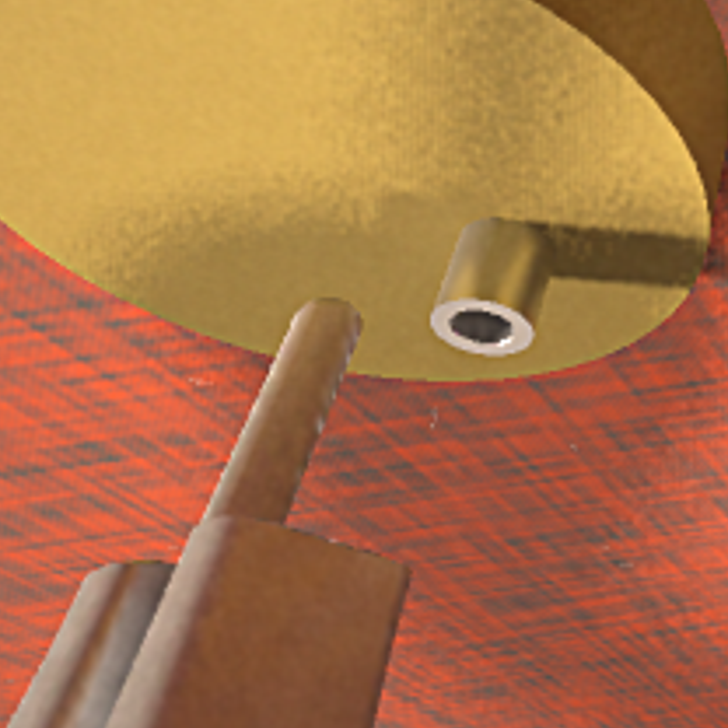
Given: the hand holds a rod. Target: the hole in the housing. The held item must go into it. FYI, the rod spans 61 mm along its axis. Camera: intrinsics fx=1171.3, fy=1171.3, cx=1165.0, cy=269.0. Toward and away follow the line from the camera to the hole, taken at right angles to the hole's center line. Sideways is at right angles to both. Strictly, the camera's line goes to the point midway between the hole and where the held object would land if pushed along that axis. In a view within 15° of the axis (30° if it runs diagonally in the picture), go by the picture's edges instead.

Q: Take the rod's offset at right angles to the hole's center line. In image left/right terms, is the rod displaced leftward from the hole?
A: Yes
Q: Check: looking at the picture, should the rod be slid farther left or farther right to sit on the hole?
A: Farther right
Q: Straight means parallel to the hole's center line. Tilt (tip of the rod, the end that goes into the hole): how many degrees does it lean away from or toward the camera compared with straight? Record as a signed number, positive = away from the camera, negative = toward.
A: 6°
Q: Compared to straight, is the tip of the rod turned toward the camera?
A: No
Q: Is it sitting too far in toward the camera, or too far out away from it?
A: Too far in toward the camera
